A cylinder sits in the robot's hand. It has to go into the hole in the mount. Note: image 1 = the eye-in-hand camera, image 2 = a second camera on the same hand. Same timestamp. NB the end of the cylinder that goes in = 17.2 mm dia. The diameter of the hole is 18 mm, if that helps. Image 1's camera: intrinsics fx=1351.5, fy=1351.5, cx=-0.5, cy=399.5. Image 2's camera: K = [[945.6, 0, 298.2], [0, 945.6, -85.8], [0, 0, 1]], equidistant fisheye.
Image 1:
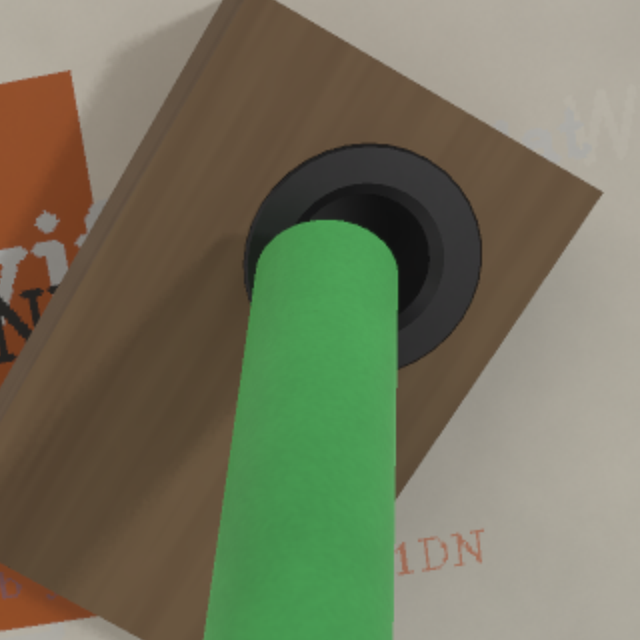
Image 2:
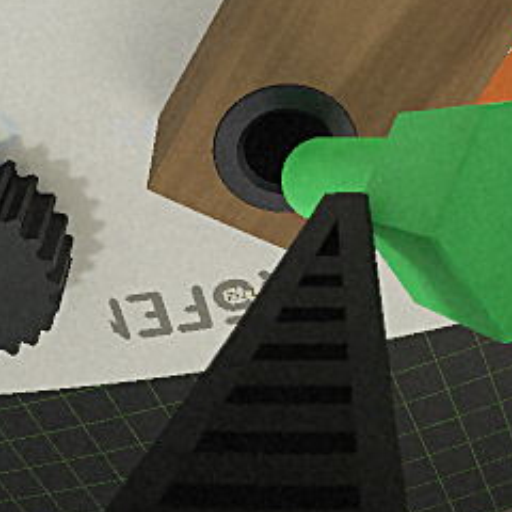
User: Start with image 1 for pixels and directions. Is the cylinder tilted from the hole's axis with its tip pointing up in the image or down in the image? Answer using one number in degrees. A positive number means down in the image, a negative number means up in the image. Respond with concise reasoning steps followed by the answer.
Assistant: Tip at (325,277)
50 mm back along its center line: (302,581)
If it were straight, that would be at (424,369)
The difference has a component of 234.2 px down in the image
At about 10.32 px/mm, that's 234.2 / 10.32 = 22.7 mm
Its tail end leans asin(22.7 / 50) = 27° that way, so its tip points up in the image
Answer: -27

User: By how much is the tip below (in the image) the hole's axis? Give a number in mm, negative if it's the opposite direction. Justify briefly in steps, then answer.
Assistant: Tip at (325,277), hole at (363,263)
Gap along the axis ≈ 12.0 mm
Pushed straight in, it lands at (310,263)
Its miss has a component of 0.6 px down in the image
Scale that way ≈ 7.52 px/mm
Offset = 0.6 / 7.52 = 0.1 mm
Answer: 0.1

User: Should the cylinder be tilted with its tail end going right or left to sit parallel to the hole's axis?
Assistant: Right

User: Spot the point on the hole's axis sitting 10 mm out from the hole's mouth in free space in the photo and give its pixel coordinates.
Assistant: (379,275)

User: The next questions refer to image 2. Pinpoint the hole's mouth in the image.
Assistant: (286,152)

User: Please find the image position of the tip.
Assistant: (323,179)

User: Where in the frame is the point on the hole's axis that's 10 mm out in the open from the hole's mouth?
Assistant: (288,175)

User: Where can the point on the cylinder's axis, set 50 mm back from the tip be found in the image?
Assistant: (405,193)

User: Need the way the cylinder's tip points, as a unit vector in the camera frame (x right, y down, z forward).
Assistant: [-0.22, 0.23, 0.95]

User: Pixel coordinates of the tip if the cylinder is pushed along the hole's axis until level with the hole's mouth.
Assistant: (318,150)

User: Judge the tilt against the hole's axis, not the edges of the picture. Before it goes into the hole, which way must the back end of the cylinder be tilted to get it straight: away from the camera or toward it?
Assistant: The back end must be tilted 26° away from the camera.

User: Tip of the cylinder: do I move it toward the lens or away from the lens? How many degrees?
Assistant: Toward the lens, 26°
